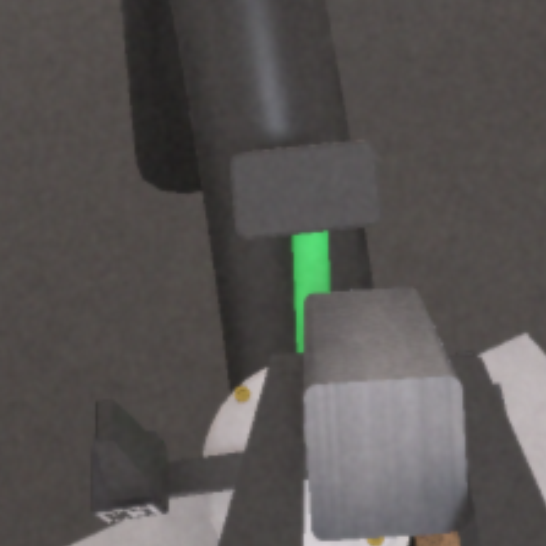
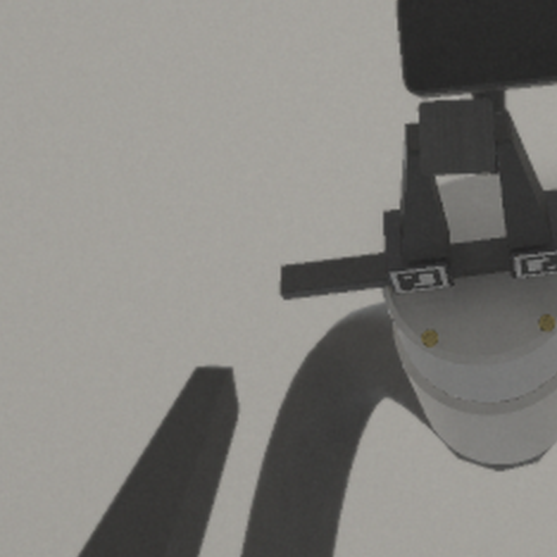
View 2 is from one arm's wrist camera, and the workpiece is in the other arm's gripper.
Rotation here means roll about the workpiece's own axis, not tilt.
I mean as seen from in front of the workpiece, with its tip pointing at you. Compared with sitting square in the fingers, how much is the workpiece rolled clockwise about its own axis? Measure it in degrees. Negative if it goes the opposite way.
+4
